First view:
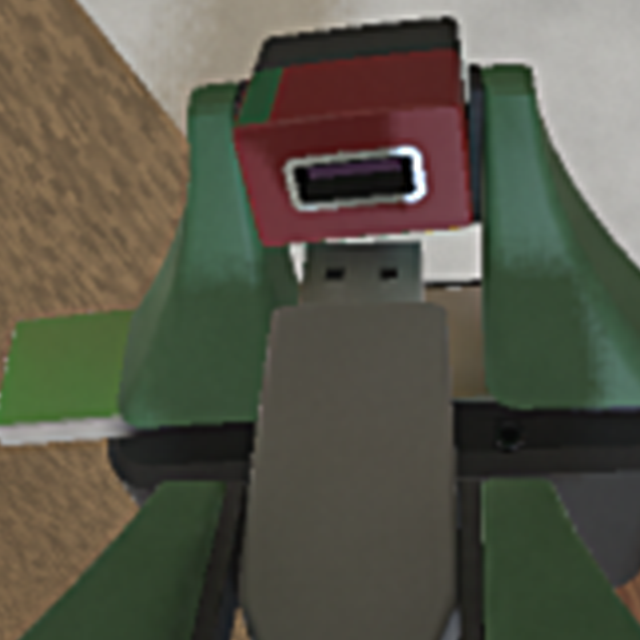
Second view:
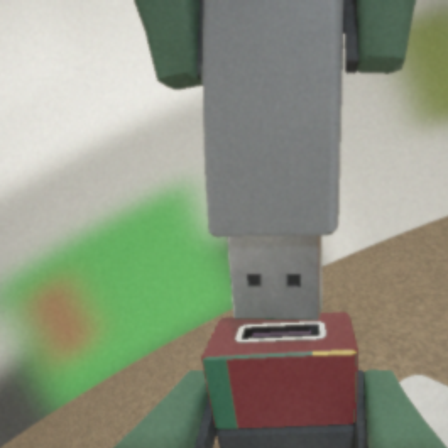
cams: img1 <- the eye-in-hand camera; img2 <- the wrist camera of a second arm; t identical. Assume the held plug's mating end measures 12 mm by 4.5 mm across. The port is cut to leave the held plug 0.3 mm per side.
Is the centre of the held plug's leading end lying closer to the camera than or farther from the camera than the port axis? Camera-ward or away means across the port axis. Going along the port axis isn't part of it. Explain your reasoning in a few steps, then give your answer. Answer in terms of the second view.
The second view: leading end at x=278, y=313, port at x=280, y=331
The first view: leading end at x=364, y=257, port at x=354, y=179
Let g be the gap along the axis, d the offset away from the second view's camera, and s the offset to the right in the second view
s ≈ -0.2 mm
In the second view it looks 2.5 mm out along the axis: 0.92 g + 0.4 d = 2.5
In the first view it looks 8.1 mm out along the axis: 0.54 g - 0.79 d - 0.28 s = 8.1
Solving: g = 5.5 mm, d = -6.4 mm
Answer: closer
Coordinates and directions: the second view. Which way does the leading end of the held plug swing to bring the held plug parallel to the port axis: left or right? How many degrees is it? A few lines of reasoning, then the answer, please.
Leading end at x=278, y=313
30 mm back along its center line: x=274, y=95
If it were straight, that would be at x=268, y=96
The difference has a component of 6.1 px right
At about 8.18 px/mm, that's 6.1 / 8.18 = 0.7 mm
Its tail end leans asin(0.7 / 30) = 1° that way, so its leading end points left
Answer: right, 1°
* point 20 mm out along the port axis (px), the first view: x=341, y=300
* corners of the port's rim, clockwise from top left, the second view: x=244, y=327, x=319, y=323, x=320, y=336, x=240, y=340
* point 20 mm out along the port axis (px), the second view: x=273, y=206
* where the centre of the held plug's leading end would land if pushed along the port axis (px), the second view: x=281, y=348
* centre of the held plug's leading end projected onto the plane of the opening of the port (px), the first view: x=367, y=226
